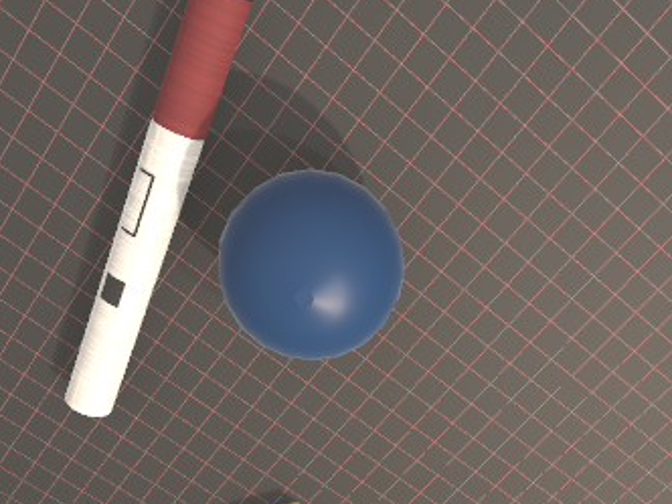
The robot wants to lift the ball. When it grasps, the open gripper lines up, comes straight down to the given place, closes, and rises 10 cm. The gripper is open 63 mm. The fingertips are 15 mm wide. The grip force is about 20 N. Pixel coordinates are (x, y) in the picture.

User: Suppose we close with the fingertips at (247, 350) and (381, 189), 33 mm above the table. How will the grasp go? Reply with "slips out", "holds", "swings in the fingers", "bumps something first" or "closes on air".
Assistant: holds
